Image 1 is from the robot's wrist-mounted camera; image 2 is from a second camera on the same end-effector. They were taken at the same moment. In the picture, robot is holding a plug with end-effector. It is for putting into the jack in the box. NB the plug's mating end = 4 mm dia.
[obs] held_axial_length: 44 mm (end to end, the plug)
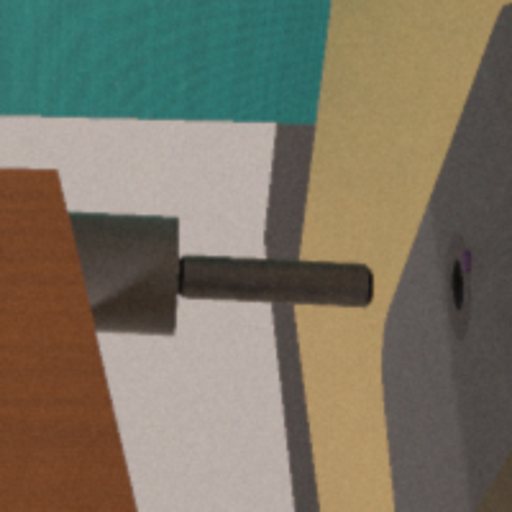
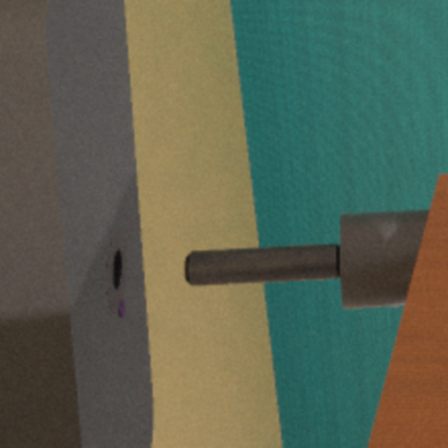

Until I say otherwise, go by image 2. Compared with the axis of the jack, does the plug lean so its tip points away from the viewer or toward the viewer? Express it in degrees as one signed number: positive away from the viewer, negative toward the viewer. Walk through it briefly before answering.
If it were straight, the plug would be seen about 80° from end-on
It's seen about 81° from end-on
Its rear end leans 81 - 80 = 1° away from the viewer, so its tip points toward the viewer
=> -1
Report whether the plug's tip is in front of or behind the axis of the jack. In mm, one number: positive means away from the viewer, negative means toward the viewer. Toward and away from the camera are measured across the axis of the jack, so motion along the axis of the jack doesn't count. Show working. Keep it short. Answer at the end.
Image 2: tip at [186, 268], jack at [117, 269]
Image 1: tip at [371, 285], jack at [458, 285]
Let g be the gap along the axis, d the offset away from image 2's camera, and s the offset downward in image 2
s ≈ 0.1 mm
In image 2 it looks 7.7 mm out along the axis: 0.97 g + 0.23 d = 7.7
In image 1 it looks 0.3 mm across the axis (down is positive): -1.0 d + 0.08 s = 0.3
Solving: g = 8.0 mm, d = -0.3 mm
=> -0.3
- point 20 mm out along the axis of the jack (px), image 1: [241, 279]
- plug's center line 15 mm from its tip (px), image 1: [208, 277]
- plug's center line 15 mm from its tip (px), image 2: [316, 262]
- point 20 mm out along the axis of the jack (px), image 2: [290, 265]
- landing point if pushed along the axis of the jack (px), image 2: [116, 270]
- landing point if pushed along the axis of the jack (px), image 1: [458, 288]
